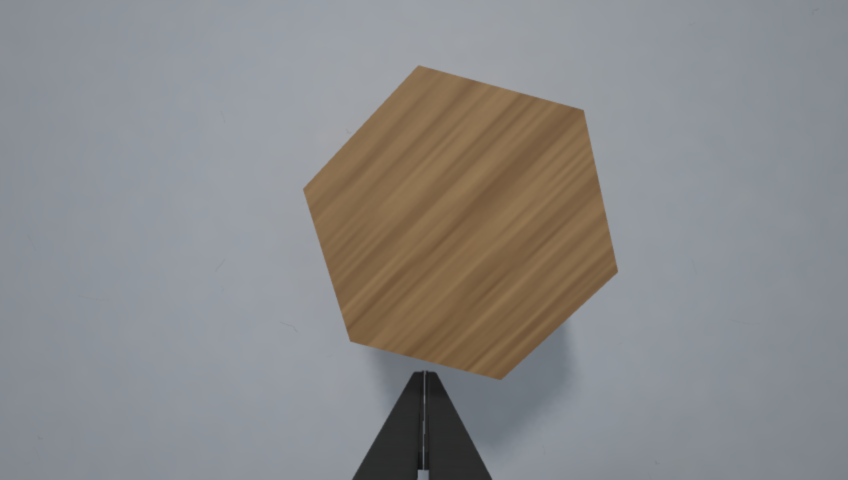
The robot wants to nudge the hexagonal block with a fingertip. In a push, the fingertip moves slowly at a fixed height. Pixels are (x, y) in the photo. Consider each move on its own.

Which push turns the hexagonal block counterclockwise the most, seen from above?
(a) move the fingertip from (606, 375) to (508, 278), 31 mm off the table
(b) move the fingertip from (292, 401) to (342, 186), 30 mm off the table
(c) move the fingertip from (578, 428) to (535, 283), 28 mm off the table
(c)

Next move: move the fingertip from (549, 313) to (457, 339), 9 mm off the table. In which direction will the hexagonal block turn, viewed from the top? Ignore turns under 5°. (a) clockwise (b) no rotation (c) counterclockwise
a

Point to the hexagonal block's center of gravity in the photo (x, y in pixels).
(455, 225)

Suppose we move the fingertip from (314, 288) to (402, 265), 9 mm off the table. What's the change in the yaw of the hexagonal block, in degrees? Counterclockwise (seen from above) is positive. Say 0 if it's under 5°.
10

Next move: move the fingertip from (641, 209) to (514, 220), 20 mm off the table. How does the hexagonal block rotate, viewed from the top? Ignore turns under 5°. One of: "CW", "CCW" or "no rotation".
no rotation

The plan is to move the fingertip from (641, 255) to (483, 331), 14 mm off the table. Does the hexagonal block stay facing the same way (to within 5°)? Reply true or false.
false

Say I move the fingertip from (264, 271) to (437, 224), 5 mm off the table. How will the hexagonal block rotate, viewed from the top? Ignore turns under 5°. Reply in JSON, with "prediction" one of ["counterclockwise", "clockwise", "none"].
{"prediction": "none"}

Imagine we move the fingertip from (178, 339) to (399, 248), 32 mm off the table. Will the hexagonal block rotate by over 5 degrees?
No
